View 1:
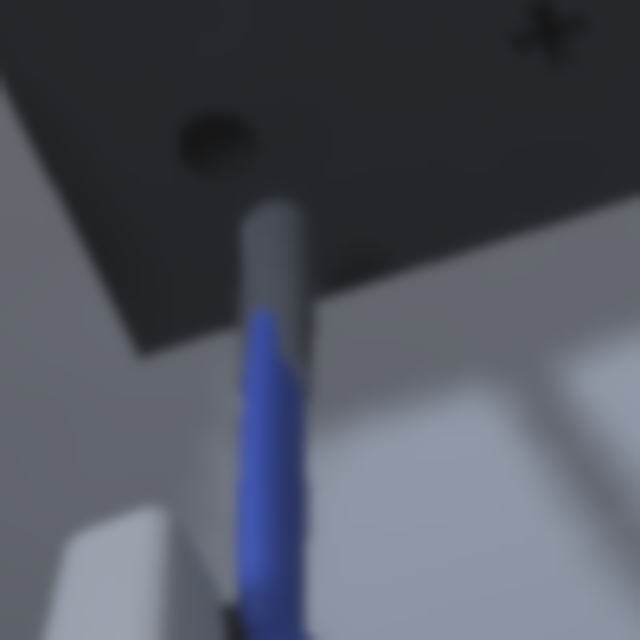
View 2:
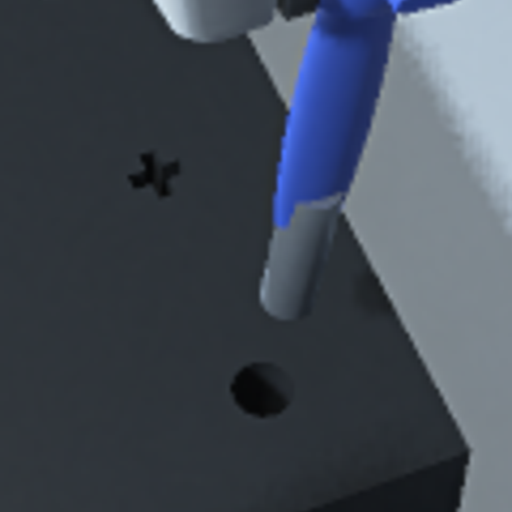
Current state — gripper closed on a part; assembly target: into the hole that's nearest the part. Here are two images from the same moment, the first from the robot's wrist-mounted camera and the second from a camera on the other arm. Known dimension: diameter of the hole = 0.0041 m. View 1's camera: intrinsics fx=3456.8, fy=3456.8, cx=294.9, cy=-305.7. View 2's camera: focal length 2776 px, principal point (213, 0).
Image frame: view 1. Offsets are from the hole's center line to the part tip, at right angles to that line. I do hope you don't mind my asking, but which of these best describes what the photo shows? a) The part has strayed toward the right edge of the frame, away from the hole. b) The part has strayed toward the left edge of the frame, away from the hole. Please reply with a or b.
a
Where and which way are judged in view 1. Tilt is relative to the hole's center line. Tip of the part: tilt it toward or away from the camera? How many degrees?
Away, 5°
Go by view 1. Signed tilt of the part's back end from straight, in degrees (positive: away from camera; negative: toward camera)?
+5°
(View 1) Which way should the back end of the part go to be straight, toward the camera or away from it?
Toward the camera, by 5°.
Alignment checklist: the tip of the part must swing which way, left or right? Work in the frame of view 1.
right
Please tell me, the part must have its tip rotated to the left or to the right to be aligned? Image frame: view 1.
To the right.
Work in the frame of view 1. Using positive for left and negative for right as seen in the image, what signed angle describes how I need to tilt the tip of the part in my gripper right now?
-3°
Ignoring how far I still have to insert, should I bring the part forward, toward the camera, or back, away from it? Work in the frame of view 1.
I should bring it forward.
